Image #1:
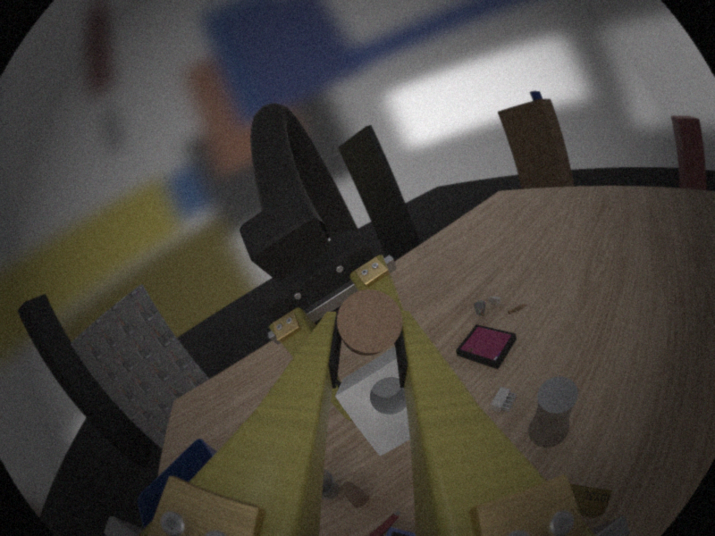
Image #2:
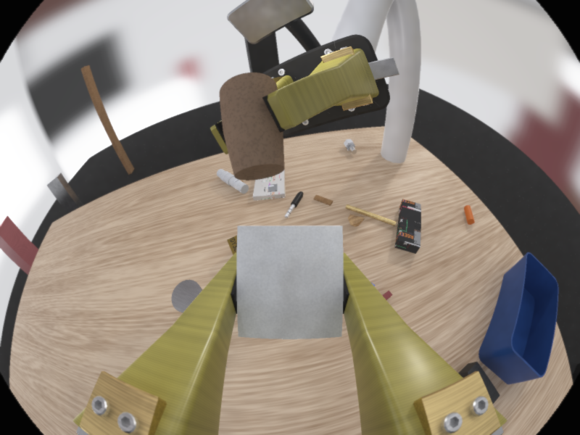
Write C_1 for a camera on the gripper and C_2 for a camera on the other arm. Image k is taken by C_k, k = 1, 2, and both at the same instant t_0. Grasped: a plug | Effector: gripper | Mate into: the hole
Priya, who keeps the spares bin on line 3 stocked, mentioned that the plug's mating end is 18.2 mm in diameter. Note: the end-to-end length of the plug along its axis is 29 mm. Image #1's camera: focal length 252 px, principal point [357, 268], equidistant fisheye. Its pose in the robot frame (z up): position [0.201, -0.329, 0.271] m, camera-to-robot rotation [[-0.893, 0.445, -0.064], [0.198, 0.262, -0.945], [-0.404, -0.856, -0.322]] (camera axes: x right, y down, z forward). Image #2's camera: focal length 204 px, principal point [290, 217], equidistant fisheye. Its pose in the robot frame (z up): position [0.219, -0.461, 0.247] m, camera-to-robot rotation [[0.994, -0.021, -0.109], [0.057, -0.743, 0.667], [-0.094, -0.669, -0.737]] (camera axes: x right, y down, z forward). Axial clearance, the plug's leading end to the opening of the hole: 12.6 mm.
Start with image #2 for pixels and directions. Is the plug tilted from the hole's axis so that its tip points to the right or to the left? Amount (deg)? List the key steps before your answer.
Tip at [259, 172]
20 mm back along its center line: [251, 113]
If it were straight, that would be at [263, 117]
The difference has a component of 11.7 px to the left
At about 3.14 px/mm, that's 11.7 / 3.14 = 3.7 mm
Its rear end leans asin(3.7 / 20) = 11° that way, so its tip points to the right
Answer: Right, 11°

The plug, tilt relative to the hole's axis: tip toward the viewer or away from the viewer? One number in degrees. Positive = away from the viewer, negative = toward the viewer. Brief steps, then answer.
Tip at [259, 172]
20 mm back along its center line: [251, 113]
If it were straight, that would be at [263, 117]
The difference has a component of 4.8 px toward the viewer
At about 1.92 px/mm, that's 4.8 / 1.92 = 2.5 mm
Its rear end leans asin(2.5 / 20) = 7° that way, so its tip points away from the viewer
Answer: +7

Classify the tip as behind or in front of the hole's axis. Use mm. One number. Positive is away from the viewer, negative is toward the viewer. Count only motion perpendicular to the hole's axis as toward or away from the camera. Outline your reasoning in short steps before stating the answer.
Image #2: tip at [259, 172], hole at [283, 230]
Image #1: tip at [364, 336], hole at [390, 396]
Let g be the gap along the axis, d the offset away from image #2's camera, and s the offset to the right in image #2
s ≈ -8.3 mm
In image #2 it looks 16.2 mm out along the axis: 0.99 g - 0.12 d - 0.01 s = 16.2
In image #1 it looks -25.9 mm out along the axis: 0.29 g + 0.89 d + 0.34 s = -25.9
Solving: g = 12.6 mm, d = -30.0 mm
Answer: -30.0
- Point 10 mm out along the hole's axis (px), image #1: [392, 402]
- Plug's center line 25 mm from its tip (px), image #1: [368, 323]
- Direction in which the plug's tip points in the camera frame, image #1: [-0.03, 0.42, 0.90]
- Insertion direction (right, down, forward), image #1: [0.04, 0.22, 0.97]
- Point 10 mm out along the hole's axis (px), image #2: [283, 207]
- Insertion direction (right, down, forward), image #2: [0.00, 0.98, -0.19]
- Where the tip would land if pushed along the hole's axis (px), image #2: [257, 216]
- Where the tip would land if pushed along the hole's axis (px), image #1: [364, 335]
